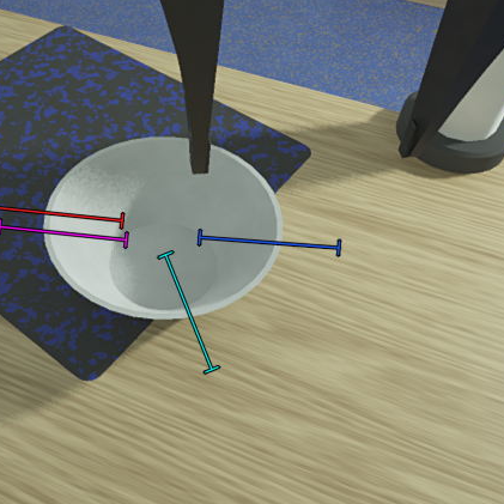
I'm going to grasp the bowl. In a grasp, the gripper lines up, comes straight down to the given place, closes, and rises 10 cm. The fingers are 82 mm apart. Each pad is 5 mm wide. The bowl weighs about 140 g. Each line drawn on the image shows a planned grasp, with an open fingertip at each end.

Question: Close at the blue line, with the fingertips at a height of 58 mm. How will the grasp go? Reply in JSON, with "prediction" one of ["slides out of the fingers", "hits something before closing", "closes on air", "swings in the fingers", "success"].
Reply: {"prediction": "closes on air"}
